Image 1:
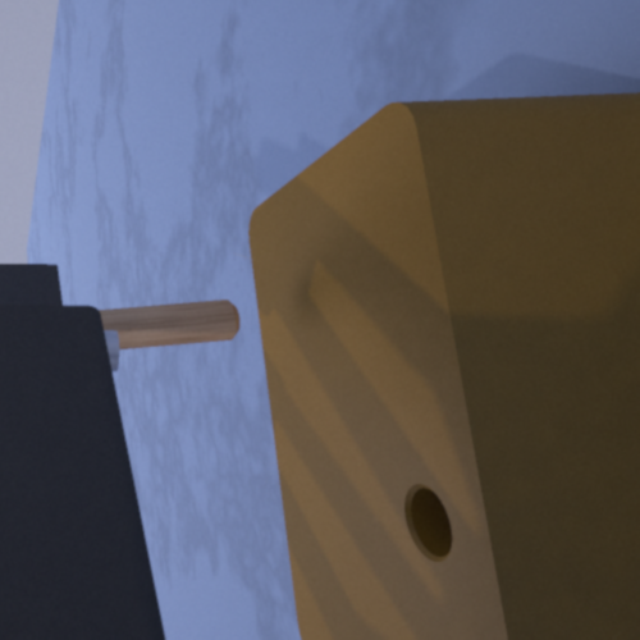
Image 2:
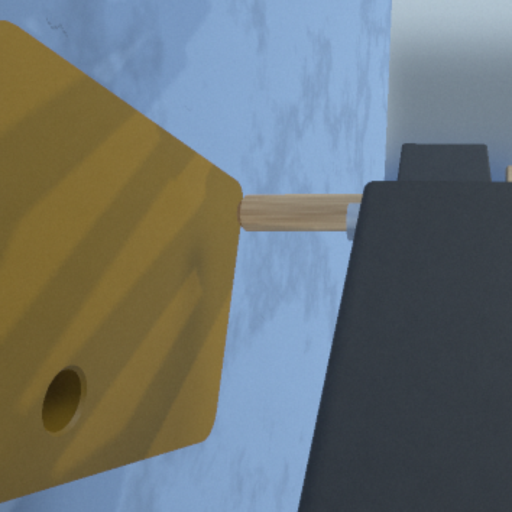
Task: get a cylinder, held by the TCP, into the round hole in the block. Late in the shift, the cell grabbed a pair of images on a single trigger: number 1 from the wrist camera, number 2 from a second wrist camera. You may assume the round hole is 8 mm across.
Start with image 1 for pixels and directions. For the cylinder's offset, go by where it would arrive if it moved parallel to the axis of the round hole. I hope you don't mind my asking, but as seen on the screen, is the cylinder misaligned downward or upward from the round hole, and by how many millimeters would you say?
Upward, 30 mm
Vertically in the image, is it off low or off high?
High
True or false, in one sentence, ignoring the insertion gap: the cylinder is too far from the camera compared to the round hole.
True, it is too far from the camera.
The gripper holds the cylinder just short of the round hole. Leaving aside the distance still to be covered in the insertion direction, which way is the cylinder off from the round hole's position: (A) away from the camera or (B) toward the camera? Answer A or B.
A
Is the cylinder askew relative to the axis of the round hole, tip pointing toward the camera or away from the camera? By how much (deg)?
1 deg toward
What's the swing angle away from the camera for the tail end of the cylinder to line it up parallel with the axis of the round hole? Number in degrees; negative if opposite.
-1
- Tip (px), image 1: (235, 319)
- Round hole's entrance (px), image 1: (427, 522)
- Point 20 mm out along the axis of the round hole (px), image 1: (267, 534)
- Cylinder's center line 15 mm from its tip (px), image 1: (150, 326)
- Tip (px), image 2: (241, 212)
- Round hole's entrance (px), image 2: (65, 400)
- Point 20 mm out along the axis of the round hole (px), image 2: (210, 405)
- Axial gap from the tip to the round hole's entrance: 9 mm
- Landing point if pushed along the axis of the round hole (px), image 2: (198, 212)
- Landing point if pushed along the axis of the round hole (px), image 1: (283, 316)
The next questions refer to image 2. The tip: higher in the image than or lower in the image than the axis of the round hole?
Higher
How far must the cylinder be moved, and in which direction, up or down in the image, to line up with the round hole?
30 mm down
